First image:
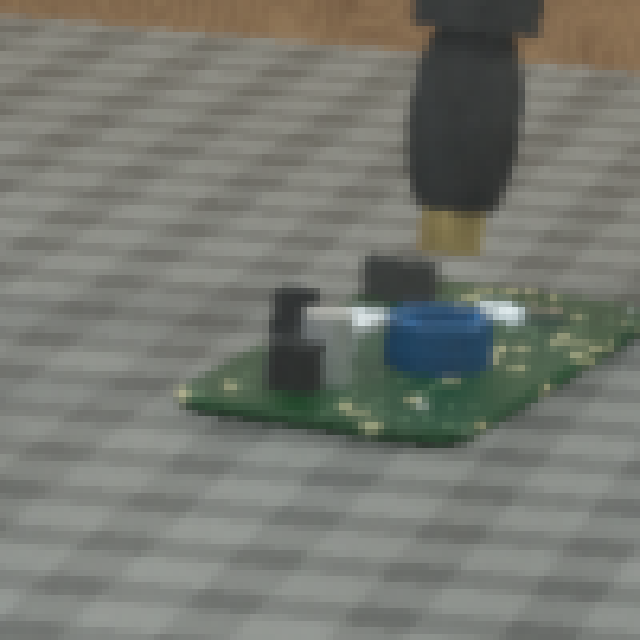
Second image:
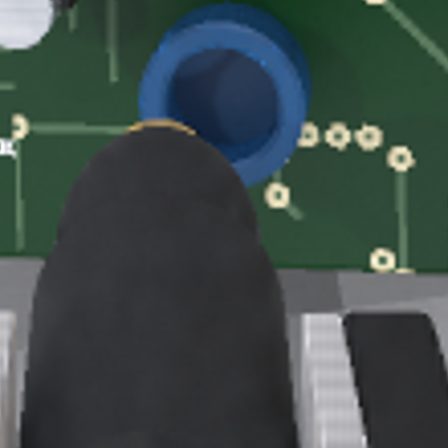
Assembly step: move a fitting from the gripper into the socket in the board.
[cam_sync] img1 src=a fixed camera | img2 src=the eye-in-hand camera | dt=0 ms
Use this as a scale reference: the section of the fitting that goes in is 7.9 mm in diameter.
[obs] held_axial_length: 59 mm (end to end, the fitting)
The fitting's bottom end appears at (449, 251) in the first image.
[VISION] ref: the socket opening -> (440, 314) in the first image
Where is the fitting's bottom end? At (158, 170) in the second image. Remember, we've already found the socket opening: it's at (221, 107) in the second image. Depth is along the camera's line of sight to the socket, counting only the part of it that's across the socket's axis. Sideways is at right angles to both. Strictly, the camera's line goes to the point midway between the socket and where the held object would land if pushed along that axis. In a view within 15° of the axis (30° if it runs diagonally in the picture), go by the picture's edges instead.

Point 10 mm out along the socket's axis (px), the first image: (445, 234)
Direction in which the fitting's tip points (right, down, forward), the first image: [-0.11, 0.99, -0.02]
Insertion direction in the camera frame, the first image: [-0.07, 0.99, 0.13]
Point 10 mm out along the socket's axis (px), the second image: (203, 148)
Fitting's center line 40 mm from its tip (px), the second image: (158, 411)
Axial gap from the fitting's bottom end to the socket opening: 8.8 mm
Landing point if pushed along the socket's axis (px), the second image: (176, 132)
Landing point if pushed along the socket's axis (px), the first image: (445, 322)

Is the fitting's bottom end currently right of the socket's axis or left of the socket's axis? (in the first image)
Right

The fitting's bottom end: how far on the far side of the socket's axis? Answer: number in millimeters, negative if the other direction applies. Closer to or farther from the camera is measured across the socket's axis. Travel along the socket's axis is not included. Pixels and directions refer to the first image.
-4.1

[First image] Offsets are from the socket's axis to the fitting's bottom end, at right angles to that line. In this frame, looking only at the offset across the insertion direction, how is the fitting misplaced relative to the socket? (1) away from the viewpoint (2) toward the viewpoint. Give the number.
2

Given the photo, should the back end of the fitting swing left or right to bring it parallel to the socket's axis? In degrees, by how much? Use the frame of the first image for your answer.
Left, 3°

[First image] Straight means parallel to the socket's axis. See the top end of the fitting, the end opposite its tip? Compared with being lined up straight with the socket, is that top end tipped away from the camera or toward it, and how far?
Away from the camera, 8 degrees.

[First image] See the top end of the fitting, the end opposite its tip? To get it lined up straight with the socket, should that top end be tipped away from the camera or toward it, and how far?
Toward the camera, 8 degrees.

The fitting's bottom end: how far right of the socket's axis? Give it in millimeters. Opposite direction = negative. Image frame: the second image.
-2.4

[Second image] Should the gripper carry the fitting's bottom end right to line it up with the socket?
Yes
